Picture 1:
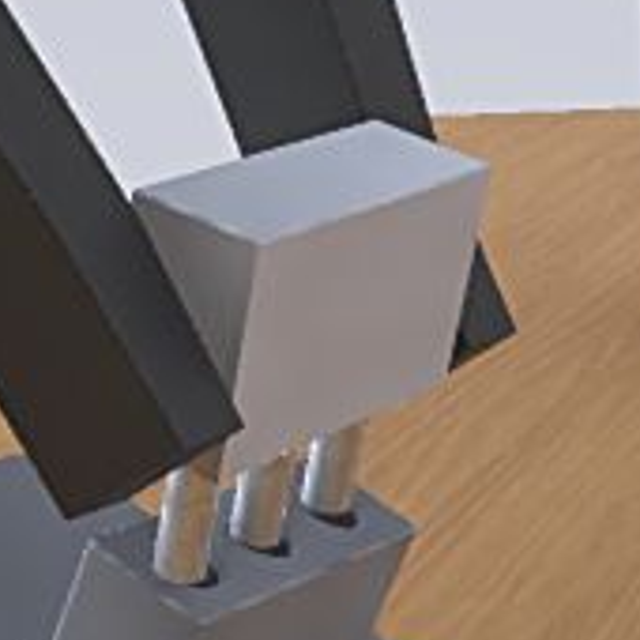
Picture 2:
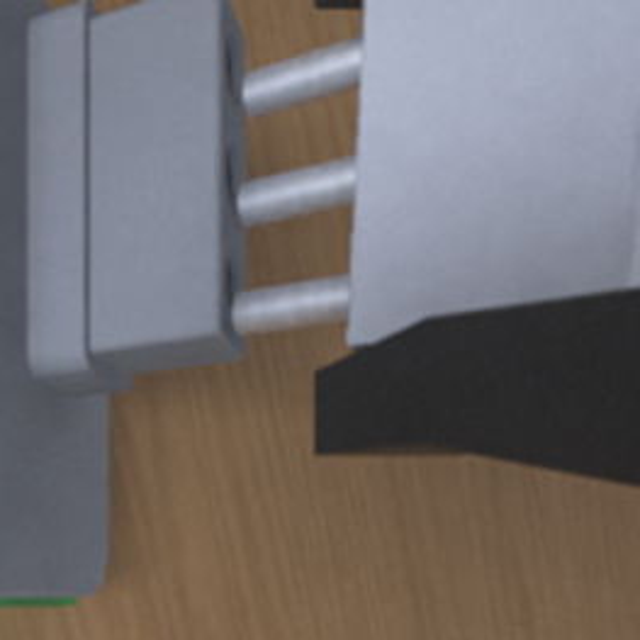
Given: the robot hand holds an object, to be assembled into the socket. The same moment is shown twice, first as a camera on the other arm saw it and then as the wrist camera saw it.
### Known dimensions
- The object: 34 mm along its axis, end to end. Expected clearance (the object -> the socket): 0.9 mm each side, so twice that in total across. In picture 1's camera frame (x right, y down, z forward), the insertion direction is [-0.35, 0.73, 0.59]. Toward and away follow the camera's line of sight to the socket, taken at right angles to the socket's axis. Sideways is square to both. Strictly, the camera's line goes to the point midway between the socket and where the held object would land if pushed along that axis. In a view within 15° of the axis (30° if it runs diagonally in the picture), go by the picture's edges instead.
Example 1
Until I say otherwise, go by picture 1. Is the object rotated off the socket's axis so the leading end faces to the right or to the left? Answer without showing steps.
right
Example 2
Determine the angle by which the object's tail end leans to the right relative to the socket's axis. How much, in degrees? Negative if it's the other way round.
-10
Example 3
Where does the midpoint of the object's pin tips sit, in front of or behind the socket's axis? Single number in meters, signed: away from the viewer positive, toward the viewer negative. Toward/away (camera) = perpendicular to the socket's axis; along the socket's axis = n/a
-0.0032
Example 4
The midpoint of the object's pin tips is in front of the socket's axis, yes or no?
yes
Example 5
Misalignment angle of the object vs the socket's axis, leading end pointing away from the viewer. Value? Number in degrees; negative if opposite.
-2
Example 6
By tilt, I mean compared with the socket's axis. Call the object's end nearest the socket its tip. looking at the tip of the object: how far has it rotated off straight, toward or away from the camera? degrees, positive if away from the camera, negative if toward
-2°
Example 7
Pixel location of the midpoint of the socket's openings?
[261, 532]
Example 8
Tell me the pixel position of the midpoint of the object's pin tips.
[255, 535]
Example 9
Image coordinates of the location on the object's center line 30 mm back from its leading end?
[312, 226]
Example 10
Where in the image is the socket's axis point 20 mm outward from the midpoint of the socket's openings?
[335, 349]
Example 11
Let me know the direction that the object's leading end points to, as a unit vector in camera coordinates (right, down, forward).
[-0.18, 0.81, 0.56]
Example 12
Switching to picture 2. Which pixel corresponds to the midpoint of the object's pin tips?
[246, 205]
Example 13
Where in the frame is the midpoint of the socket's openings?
[233, 177]
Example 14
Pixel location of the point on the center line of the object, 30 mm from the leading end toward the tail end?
[584, 126]
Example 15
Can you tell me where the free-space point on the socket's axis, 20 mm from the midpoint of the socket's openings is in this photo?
[446, 128]
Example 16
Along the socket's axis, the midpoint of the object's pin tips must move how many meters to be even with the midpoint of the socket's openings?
0.0011 m
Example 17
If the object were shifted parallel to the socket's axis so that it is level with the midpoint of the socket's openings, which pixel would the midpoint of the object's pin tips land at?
[235, 207]
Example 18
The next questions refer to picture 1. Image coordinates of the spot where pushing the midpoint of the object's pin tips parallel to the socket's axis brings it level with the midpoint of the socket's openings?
[251, 545]
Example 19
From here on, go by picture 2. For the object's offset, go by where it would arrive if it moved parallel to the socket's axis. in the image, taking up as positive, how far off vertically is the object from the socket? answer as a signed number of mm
-3.2 mm
